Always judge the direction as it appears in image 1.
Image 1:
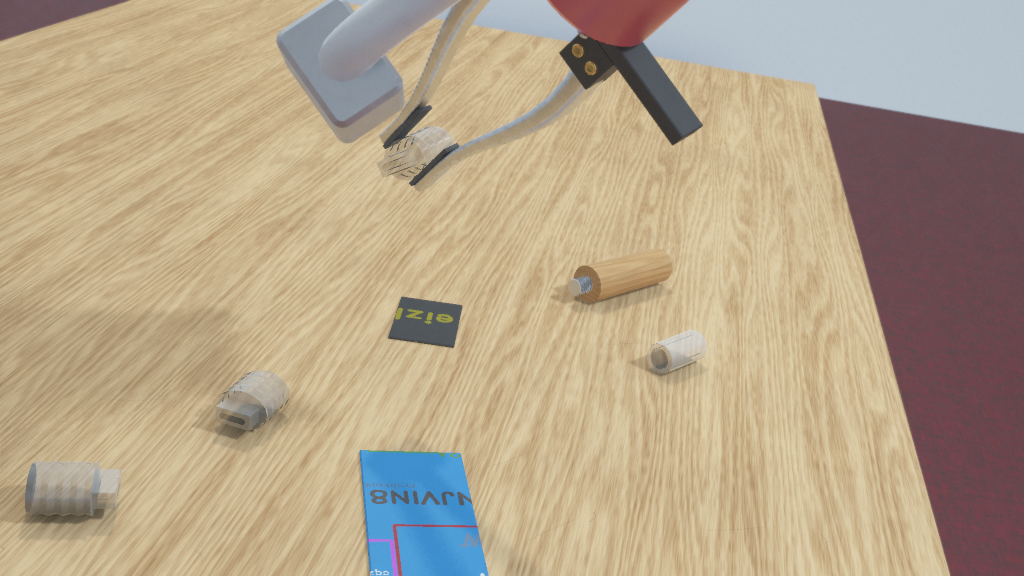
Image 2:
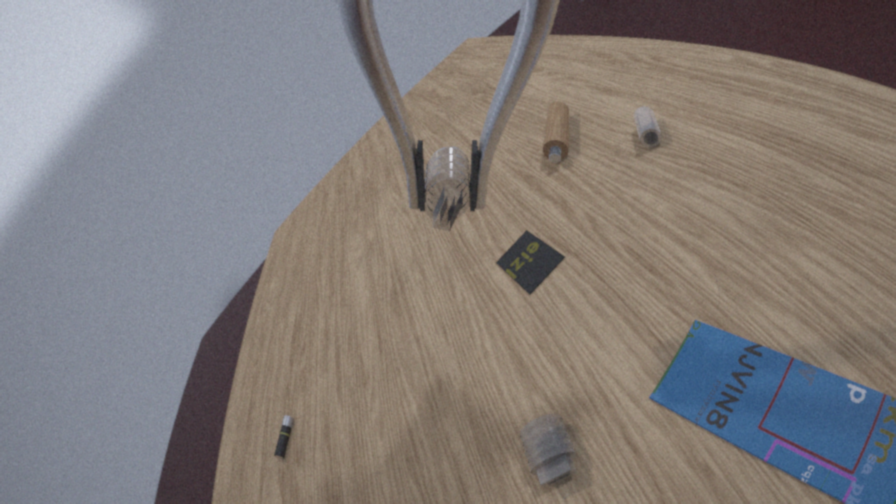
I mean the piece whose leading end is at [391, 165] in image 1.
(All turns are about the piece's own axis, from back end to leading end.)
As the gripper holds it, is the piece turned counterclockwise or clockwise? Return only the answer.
Clockwise
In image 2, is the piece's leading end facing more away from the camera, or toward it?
Toward
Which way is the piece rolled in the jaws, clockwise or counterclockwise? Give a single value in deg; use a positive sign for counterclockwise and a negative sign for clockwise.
-17.8
